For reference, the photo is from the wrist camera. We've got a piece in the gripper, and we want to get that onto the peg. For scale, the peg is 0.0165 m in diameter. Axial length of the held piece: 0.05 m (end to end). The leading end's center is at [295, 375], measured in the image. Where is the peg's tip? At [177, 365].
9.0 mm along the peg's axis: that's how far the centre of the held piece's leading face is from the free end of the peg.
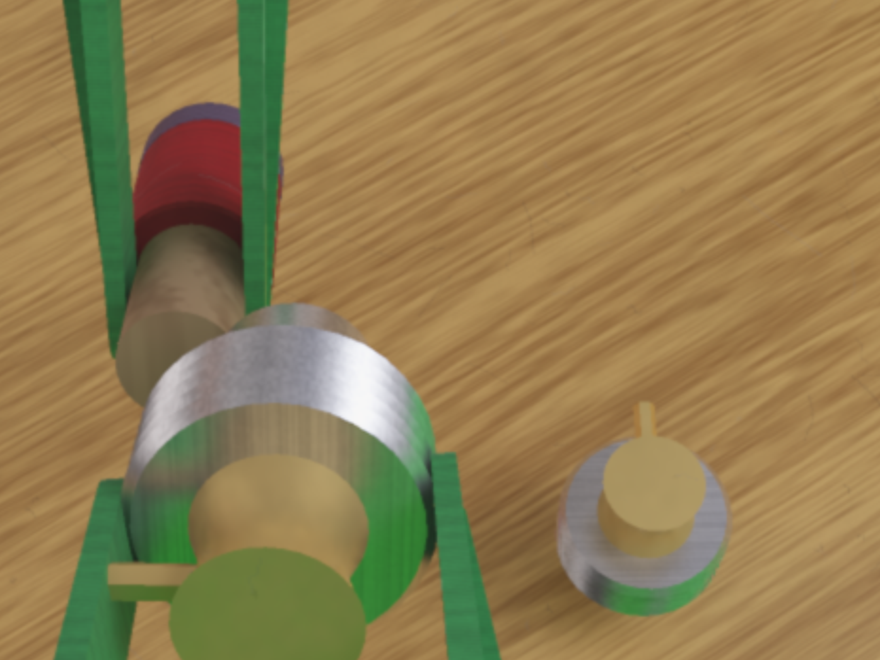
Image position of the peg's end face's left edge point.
[115, 358]
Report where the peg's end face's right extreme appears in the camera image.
[240, 373]
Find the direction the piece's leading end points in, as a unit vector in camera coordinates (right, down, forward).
[0.02, -0.49, 0.87]
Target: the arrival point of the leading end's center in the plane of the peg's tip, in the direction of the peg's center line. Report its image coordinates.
[297, 339]
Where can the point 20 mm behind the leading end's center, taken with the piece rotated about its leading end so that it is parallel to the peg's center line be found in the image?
[290, 465]
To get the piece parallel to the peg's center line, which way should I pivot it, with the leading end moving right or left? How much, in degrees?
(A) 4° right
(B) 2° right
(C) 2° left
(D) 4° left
C
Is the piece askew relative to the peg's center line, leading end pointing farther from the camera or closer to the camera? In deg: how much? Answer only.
1° farther
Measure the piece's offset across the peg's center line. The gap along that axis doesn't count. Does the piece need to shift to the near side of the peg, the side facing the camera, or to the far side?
far
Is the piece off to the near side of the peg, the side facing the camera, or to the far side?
near
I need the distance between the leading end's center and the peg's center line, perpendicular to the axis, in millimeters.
16.3
